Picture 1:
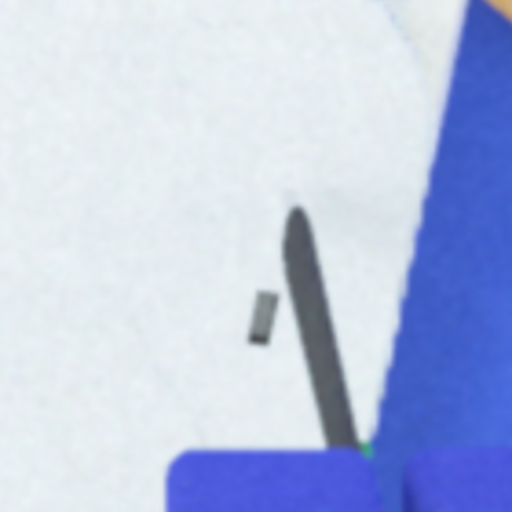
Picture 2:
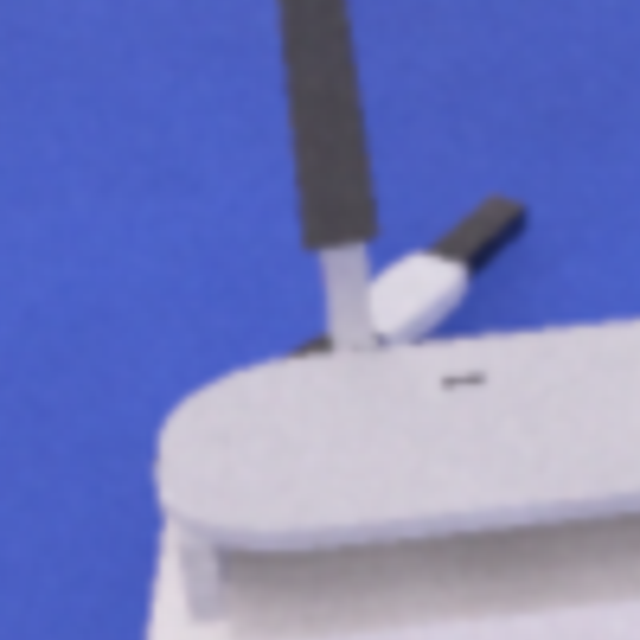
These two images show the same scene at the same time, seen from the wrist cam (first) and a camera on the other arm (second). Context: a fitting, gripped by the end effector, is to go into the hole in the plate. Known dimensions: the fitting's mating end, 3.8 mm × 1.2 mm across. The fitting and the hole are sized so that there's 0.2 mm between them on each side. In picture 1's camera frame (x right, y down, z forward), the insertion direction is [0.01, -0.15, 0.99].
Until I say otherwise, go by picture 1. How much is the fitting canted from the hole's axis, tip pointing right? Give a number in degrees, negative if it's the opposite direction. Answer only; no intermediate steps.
0
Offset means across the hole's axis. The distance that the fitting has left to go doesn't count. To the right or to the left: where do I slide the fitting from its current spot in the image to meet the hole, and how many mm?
To the left, 3.3 mm
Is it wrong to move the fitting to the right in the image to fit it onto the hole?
Yes
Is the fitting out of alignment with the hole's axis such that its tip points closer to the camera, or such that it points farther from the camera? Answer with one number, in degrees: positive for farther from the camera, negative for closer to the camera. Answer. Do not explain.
0
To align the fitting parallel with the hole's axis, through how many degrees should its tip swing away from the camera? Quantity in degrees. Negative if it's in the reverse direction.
0
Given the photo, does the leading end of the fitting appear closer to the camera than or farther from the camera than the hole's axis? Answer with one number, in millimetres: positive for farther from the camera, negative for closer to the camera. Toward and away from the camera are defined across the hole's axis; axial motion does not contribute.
-8.8
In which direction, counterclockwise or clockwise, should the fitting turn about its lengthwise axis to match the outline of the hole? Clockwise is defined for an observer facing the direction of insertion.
Clockwise
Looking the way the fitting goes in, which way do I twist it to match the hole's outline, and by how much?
Clockwise, 14°
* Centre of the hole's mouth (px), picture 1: (263, 318)
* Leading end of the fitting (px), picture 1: (289, 213)
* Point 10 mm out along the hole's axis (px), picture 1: (270, 363)
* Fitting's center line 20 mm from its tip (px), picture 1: (309, 300)
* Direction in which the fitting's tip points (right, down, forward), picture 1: [0.01, -0.15, 0.99]
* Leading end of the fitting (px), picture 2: (354, 347)
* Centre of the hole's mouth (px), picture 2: (463, 380)
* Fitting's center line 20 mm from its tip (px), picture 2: (328, 137)
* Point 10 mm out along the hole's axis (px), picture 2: (453, 279)
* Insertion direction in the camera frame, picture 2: [0.05, 0.91, 0.40]
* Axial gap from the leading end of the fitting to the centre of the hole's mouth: 4.5 mm
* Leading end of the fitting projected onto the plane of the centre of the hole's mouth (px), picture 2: (360, 392)
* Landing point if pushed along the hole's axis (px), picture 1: (285, 195)
